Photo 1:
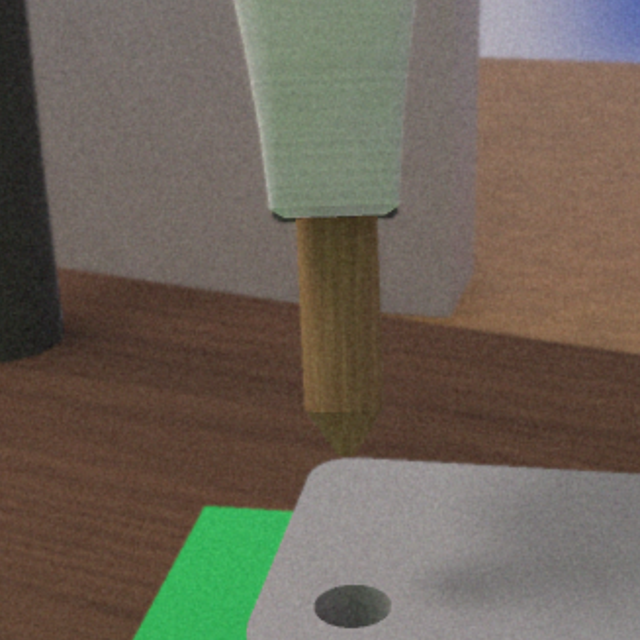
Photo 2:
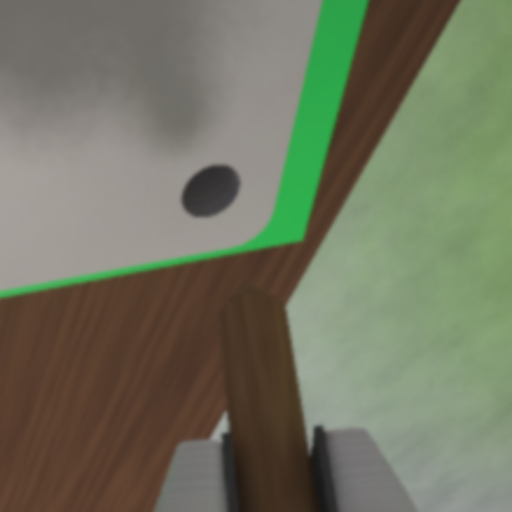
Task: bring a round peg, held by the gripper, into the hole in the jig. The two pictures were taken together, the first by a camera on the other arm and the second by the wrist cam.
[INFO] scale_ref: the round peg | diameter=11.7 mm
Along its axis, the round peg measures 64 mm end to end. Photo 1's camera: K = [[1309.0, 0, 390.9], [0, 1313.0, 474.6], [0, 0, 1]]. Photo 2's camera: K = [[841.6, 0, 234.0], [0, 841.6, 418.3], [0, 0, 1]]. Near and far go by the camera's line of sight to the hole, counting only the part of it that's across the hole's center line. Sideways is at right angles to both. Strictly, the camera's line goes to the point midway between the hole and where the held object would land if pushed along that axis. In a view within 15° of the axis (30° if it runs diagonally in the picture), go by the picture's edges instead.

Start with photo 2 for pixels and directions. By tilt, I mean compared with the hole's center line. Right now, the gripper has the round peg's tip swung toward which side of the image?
Right
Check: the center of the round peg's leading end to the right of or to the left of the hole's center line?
left
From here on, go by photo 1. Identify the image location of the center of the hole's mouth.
(352, 605)
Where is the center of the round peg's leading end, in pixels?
(346, 455)
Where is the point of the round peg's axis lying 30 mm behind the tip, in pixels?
(337, 247)
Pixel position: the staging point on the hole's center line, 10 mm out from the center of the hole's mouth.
(351, 549)
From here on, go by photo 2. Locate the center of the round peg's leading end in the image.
(248, 286)
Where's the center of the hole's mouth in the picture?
(211, 191)
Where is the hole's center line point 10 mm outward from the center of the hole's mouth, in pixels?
(233, 226)
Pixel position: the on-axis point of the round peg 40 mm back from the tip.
(275, 494)
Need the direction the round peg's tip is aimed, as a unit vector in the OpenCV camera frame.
[-0.09, -0.84, 0.54]
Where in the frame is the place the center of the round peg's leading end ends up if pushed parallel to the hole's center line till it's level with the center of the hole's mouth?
(193, 198)
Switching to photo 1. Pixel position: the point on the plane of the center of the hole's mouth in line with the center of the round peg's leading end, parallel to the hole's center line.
(350, 593)
